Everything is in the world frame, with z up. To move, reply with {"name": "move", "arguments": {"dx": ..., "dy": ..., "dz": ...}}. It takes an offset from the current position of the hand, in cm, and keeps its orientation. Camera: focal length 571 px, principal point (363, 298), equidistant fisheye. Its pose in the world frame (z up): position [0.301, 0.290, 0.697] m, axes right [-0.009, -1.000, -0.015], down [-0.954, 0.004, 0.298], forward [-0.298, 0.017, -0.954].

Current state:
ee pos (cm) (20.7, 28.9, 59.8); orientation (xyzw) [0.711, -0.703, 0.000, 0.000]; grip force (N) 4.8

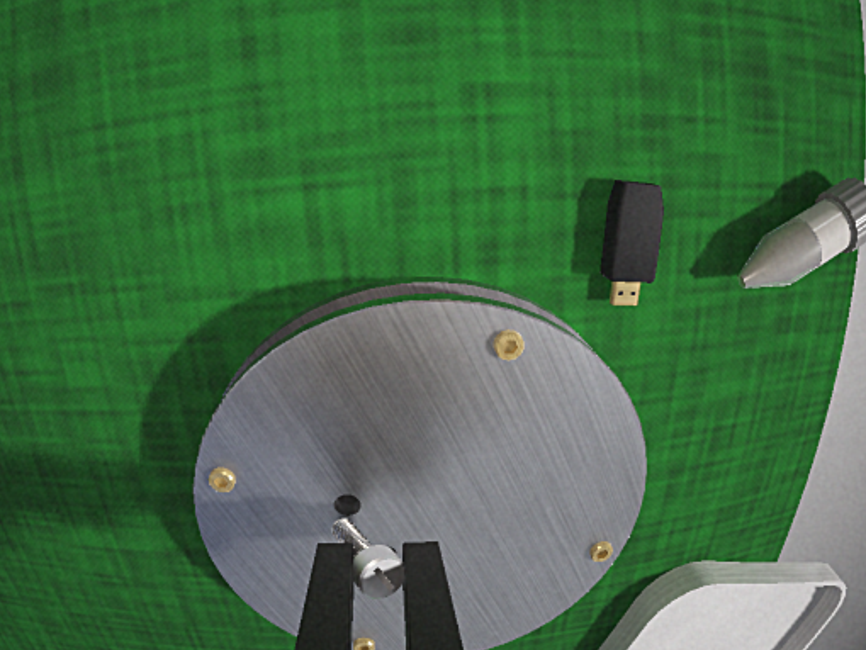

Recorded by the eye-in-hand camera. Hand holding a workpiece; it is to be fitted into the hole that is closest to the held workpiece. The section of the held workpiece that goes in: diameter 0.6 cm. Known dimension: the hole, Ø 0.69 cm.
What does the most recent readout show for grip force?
4.8 N
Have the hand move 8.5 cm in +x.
{"name": "move", "arguments": {"dx": 8.5, "dy": 0.0, "dz": 0.0}}
